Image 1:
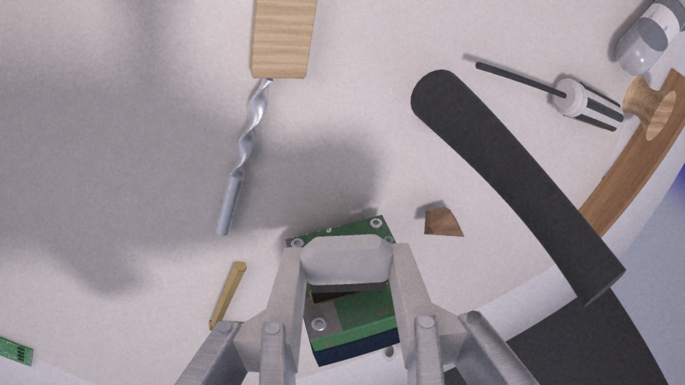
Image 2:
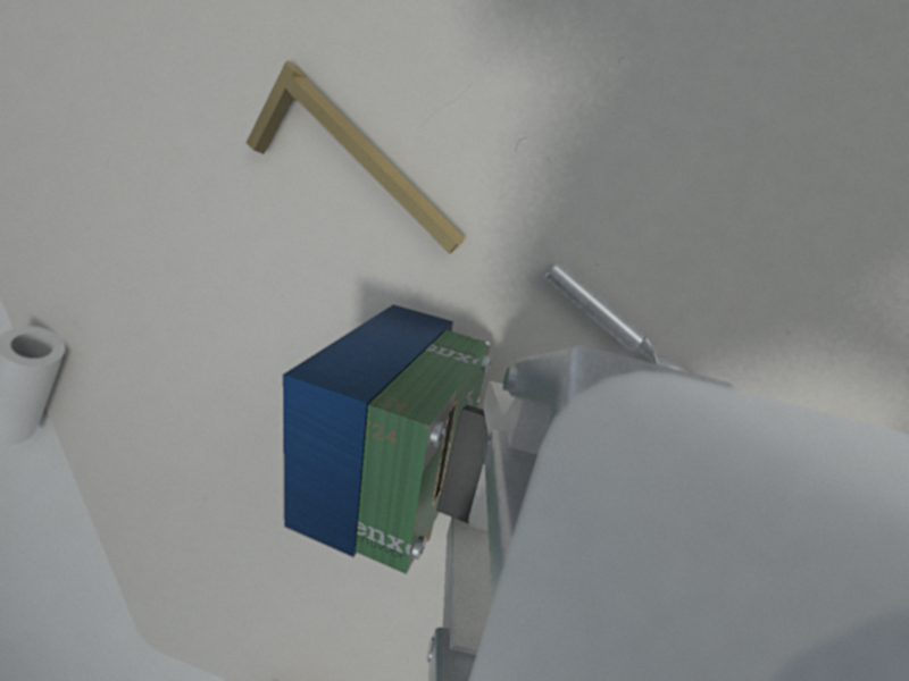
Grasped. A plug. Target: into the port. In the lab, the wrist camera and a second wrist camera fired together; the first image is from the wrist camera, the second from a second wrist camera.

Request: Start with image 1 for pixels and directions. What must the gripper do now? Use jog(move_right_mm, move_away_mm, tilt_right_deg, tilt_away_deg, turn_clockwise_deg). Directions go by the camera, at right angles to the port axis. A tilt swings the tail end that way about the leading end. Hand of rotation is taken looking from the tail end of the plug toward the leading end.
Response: jog(-0.1, 0.3, 0, 0, -15)
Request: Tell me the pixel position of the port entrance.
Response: (348, 288)
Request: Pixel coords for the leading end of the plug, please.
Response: (348, 286)
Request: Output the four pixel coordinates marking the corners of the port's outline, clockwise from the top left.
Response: (310, 292), (381, 272), (385, 283), (314, 303)
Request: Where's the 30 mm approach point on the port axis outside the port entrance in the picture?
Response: (345, 250)
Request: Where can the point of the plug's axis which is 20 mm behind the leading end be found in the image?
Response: (346, 262)
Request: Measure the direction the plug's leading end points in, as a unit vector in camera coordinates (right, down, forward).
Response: [0.05, 0.71, 0.70]
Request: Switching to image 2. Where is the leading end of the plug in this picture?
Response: (451, 457)
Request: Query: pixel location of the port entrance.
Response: (444, 454)
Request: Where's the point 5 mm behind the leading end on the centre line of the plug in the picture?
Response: (467, 463)
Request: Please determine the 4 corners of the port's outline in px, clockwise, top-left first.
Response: (456, 402), (440, 490), (433, 503), (449, 413)
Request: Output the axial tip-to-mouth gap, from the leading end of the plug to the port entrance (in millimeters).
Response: 2.2
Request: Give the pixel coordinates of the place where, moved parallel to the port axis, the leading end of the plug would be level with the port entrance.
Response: (444, 455)
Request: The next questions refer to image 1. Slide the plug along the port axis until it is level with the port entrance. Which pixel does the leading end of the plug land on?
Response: (348, 289)
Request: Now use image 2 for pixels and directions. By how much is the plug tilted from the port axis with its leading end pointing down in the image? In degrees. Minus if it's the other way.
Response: 0
